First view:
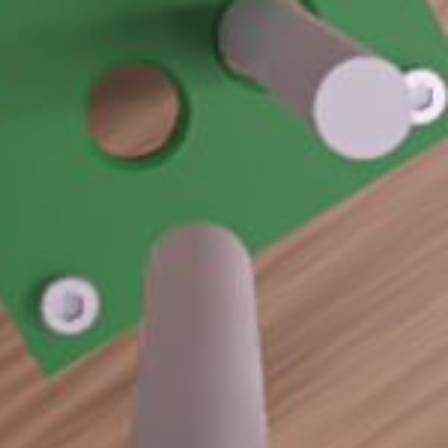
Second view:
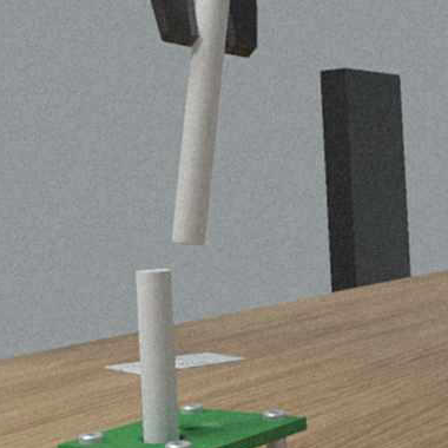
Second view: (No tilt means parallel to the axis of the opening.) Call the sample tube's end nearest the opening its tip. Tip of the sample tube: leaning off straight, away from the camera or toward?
Toward

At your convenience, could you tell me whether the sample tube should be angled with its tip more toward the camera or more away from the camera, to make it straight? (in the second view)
Away

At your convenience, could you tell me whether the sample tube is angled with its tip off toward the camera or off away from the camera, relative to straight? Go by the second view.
Toward

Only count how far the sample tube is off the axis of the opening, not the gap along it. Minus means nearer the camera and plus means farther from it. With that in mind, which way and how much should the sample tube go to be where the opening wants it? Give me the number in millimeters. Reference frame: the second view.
-4 mm

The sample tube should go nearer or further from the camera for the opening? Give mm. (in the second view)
Nearer, 4 mm.

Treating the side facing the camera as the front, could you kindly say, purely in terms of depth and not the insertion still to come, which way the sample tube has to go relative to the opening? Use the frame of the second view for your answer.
Toward the front

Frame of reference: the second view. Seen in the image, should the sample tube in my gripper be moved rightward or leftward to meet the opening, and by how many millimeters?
Rightward, 1 mm

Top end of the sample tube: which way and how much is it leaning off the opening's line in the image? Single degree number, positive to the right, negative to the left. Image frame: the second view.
8.7°

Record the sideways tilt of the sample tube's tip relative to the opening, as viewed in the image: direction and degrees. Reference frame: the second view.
Left, 8.7°
